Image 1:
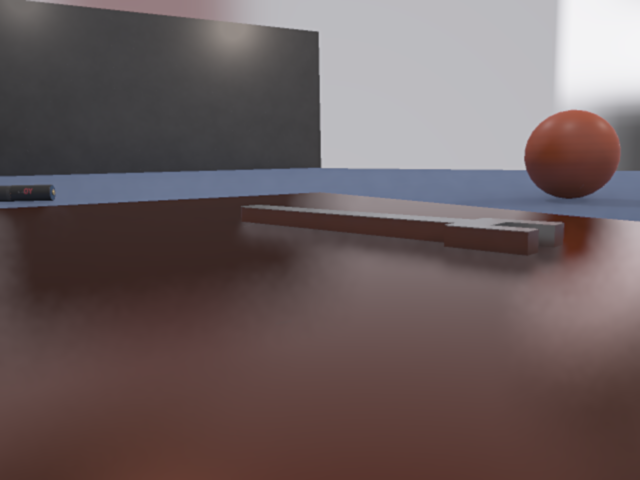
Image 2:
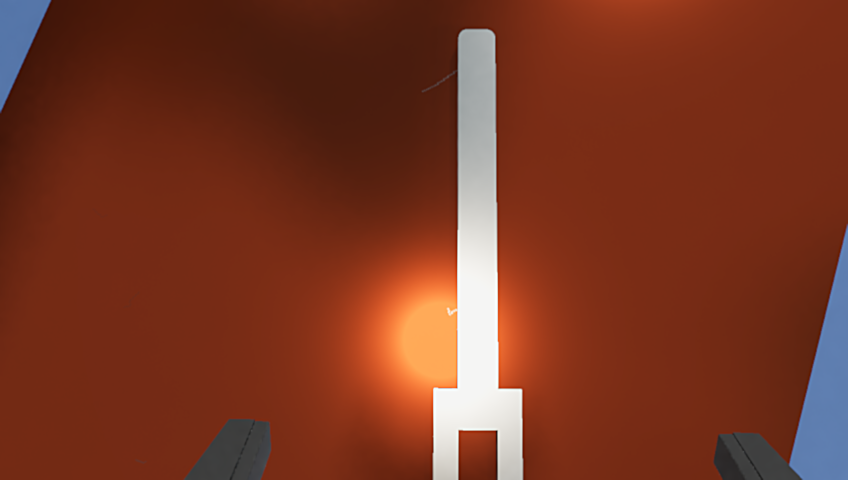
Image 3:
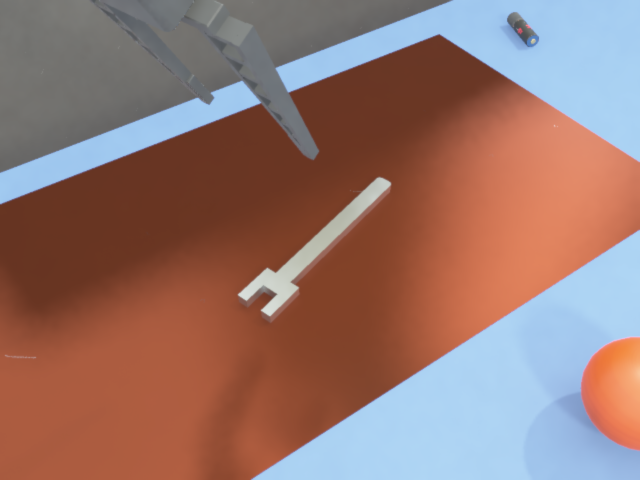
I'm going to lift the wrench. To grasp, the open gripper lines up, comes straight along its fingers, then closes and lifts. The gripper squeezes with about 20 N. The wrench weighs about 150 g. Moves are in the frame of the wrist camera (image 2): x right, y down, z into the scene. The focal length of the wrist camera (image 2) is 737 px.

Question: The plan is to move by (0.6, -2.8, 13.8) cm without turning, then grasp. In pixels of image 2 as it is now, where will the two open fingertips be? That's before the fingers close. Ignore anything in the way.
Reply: (370, 247) and (573, 252)

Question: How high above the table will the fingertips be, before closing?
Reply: 0.9 cm

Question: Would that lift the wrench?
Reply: No
